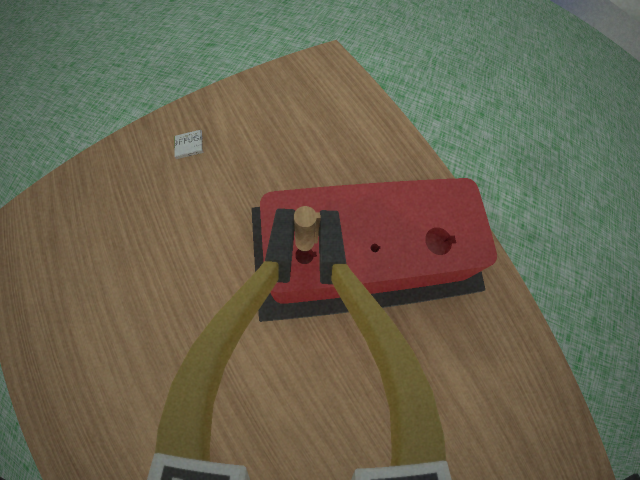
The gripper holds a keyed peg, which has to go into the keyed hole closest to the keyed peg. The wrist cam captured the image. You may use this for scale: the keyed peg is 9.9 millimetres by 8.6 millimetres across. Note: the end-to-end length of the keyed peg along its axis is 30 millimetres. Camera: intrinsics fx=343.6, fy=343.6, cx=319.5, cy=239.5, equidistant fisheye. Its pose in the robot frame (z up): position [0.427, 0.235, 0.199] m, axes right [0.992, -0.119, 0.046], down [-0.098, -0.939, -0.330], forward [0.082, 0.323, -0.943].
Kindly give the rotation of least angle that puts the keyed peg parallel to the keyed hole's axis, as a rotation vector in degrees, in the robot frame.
[0, 0, 0]
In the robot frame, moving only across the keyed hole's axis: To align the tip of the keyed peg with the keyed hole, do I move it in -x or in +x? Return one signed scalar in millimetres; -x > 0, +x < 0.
0.4
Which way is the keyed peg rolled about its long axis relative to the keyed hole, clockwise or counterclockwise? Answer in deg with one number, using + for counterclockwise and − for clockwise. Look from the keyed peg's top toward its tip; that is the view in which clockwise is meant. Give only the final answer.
0
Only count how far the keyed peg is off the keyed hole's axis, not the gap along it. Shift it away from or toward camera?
Toward
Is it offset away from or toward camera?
Away
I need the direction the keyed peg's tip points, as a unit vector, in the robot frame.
[0.00, 0.00, -1.00]
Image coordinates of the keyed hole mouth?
[304, 255]
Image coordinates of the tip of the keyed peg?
[304, 242]
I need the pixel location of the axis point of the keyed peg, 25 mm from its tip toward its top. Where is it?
[305, 221]
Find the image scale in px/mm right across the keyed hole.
2.1
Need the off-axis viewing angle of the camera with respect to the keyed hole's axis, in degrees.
17°
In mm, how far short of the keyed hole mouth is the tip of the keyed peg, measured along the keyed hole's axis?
11.1 mm
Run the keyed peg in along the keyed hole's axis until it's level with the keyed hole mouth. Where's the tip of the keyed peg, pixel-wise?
[304, 249]
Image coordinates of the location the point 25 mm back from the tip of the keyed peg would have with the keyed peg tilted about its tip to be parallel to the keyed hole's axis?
[305, 221]
